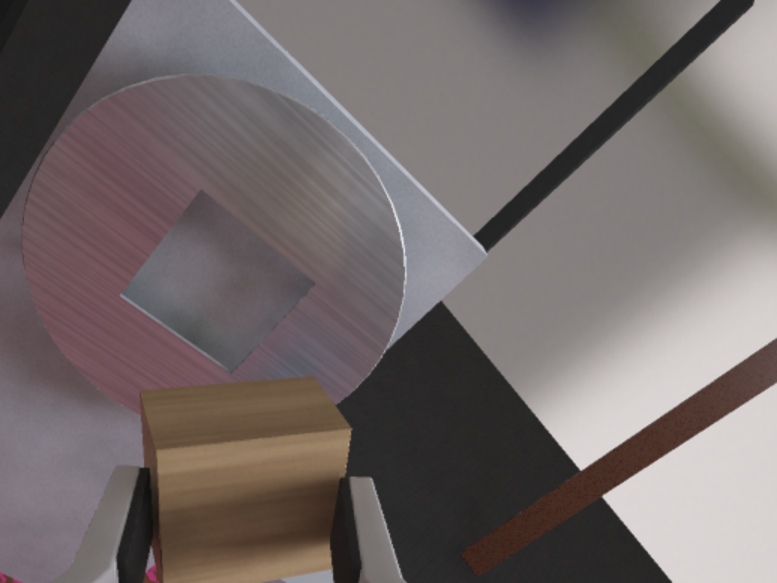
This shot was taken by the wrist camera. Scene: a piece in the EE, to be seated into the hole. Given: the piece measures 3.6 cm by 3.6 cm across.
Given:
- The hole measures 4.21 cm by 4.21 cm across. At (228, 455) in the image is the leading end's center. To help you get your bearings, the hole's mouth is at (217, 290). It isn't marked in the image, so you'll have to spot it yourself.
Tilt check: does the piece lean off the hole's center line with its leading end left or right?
Left

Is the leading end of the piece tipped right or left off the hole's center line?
Left

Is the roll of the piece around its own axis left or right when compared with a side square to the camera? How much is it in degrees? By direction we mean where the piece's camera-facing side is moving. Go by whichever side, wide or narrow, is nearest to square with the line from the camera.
Right, 20°

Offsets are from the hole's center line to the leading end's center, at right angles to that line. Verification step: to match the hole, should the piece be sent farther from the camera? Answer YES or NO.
NO

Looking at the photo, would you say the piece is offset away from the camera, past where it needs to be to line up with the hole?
Yes

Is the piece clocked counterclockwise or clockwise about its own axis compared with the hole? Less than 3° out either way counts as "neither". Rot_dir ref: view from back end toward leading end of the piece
Counterclockwise

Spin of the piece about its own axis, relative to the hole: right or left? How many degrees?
Left, 35°

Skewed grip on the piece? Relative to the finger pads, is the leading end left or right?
Left

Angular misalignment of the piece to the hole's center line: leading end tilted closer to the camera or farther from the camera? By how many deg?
Farther, 8°

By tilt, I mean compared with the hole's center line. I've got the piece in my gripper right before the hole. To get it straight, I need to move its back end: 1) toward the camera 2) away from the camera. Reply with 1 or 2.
2

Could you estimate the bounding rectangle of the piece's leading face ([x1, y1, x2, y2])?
[139, 375, 313, 531]

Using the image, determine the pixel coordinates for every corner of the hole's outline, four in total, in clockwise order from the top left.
(201, 188), (316, 284), (231, 374), (119, 295)

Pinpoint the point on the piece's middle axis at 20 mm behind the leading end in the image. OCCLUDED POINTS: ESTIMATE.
(252, 512)

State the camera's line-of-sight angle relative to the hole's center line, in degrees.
26°

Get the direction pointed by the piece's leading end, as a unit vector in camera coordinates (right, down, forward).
[-0.34, -0.54, 0.77]

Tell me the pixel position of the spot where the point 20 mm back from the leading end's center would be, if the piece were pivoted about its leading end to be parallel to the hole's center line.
(218, 520)

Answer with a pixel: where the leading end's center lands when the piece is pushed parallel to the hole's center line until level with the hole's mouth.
(251, 302)
